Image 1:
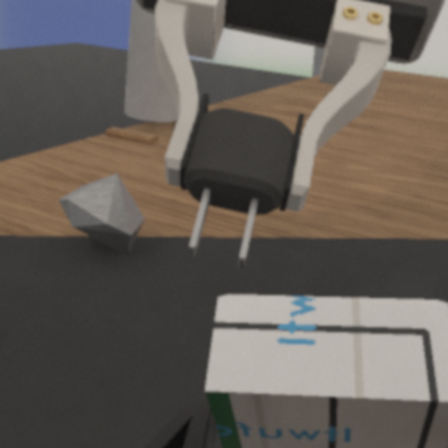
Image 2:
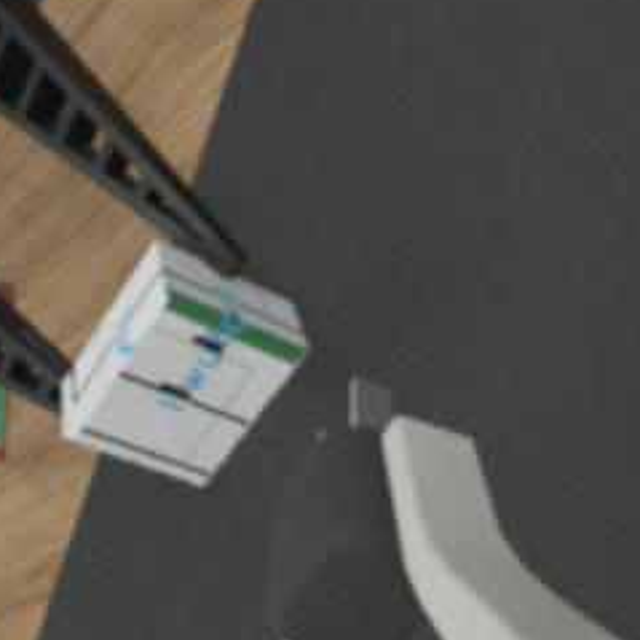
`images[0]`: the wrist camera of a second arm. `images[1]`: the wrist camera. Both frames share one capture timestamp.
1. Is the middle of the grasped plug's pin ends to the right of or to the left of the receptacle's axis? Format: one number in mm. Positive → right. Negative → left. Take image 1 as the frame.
-18.6
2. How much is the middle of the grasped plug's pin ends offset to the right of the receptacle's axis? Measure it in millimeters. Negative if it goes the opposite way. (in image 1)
-18.6
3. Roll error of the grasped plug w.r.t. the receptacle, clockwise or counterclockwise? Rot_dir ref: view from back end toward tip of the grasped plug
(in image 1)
counterclockwise
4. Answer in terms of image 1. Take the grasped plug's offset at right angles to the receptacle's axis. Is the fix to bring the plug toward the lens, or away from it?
Toward the lens, 18.0 mm.
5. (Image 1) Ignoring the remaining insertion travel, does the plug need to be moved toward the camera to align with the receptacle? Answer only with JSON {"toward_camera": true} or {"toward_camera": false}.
{"toward_camera": true}
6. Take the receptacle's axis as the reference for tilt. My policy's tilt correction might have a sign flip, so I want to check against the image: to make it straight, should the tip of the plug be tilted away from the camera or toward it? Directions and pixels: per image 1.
The tip should be tilted toward the camera.
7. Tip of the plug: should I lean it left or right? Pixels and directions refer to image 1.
Right.
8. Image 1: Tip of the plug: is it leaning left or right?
Left.
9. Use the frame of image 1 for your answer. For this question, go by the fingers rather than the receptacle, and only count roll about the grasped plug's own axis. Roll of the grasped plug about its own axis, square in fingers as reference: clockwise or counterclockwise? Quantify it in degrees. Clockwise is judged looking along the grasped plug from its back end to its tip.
0°
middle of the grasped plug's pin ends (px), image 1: (216, 258)
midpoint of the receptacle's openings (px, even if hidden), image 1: (294, 330)
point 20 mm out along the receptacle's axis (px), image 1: (297, 248)
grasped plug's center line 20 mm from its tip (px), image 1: (233, 188)
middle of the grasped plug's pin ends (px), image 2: (353, 412)
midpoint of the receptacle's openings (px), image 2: (191, 368)
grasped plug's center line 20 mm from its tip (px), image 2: (354, 499)
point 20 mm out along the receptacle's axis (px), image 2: (205, 437)
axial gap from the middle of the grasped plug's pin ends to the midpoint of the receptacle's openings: 28.0 mm
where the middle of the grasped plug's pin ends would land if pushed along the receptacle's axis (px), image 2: (314, 317)
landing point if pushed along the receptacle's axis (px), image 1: (200, 363)
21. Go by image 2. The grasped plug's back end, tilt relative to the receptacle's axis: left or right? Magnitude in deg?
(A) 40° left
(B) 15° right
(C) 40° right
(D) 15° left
D
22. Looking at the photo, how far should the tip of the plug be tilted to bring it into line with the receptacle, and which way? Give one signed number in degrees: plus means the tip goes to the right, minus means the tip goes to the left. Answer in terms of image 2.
-15°
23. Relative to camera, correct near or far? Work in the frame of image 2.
Far
